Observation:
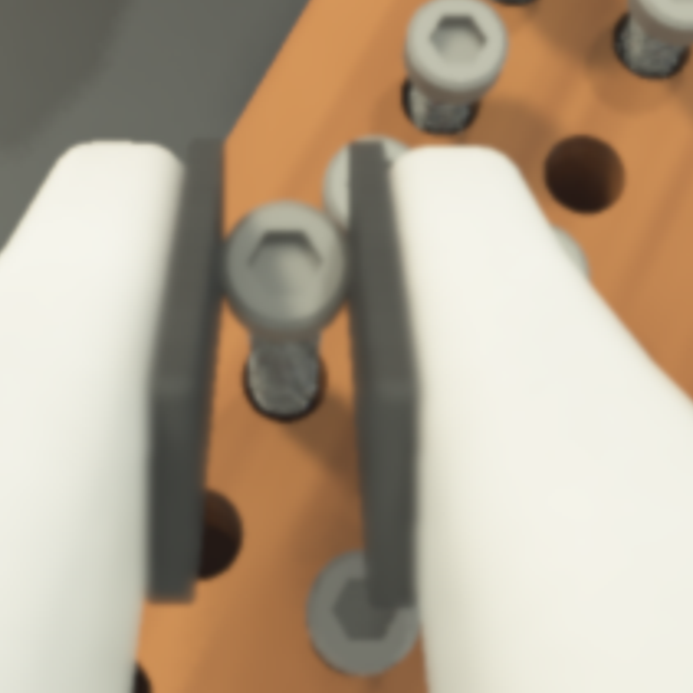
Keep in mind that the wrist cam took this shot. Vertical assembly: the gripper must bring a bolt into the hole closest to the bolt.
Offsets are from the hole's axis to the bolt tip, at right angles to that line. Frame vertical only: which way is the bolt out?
Toward the bottom

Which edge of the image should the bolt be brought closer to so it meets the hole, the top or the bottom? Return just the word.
top

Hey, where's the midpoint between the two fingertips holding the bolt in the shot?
x=286, y=218

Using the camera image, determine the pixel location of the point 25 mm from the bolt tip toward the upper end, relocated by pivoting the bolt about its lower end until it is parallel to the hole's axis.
x=296, y=281

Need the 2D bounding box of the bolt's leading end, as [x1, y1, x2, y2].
[252, 350, 316, 414]

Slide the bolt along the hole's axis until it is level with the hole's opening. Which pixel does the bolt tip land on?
x=283, y=390

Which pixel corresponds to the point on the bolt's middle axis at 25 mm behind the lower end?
x=285, y=280

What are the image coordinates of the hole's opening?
x=284, y=378

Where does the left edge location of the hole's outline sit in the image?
x=241, y=378

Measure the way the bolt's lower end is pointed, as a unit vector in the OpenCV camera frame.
[0.00, 0.43, 0.90]

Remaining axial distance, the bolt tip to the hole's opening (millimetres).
Unclear when looking along the axis: about 0 to 11 mm. A look from the side would settle it.

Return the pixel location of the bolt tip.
x=284, y=382

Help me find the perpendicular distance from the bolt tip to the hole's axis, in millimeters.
1 mm
